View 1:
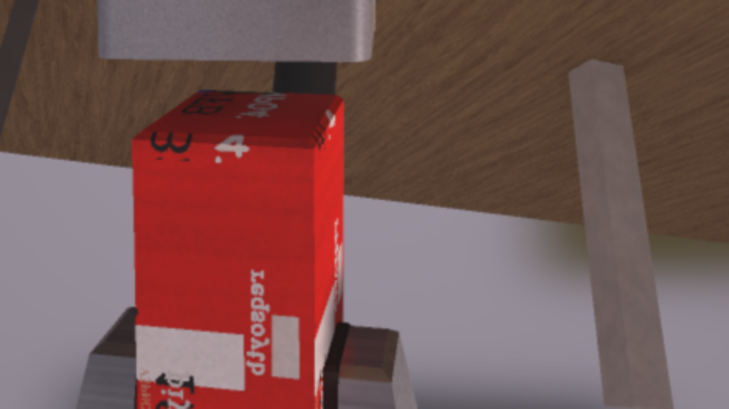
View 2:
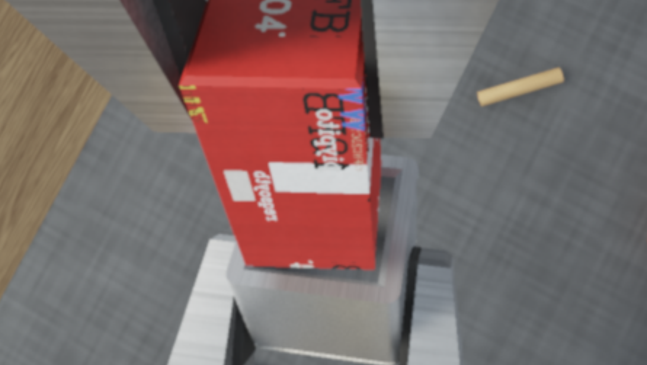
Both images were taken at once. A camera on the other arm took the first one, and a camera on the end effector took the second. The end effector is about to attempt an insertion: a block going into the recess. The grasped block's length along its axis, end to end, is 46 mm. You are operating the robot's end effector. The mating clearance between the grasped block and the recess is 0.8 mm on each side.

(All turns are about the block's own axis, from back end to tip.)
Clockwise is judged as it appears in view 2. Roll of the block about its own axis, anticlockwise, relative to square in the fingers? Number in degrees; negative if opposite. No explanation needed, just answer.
0
